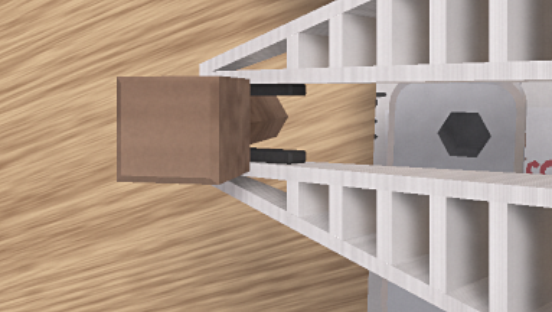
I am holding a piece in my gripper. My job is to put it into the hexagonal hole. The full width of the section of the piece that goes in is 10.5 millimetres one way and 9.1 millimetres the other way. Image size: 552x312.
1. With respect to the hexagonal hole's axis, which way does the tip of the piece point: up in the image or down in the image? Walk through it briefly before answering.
Tip at (265, 116)
50 mm back along its center line: (210, 123)
If it were straight, that would be at (174, 133)
The difference has a component of 10.1 px up in the image
At about 5.99 px/mm, that's 10.1 / 5.99 = 1.7 mm
Its rear end leans asin(1.7 / 50) = 2° that way, so its tip points down in the image
Final answer: down

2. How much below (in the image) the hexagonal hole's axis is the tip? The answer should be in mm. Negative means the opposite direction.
-3.3

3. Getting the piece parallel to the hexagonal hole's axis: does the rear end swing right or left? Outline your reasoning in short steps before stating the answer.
Tip at (265, 116)
50 mm back along its center line: (210, 123)
If it were straight, that would be at (174, 133)
The difference has a component of 34.5 px right
At about 5.53 px/mm, that's 34.5 / 5.53 = 6.2 mm
Its rear end leans asin(6.2 / 50) = 7° that way, so its tip points left
Final answer: left

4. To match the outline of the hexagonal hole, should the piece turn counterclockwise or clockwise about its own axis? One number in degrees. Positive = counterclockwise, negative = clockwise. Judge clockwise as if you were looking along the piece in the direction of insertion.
-3
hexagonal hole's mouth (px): (463, 134)
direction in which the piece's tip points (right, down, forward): [0.28, 0.00, 0.96]
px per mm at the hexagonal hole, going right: 5.0
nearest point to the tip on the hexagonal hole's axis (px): (460, 137)
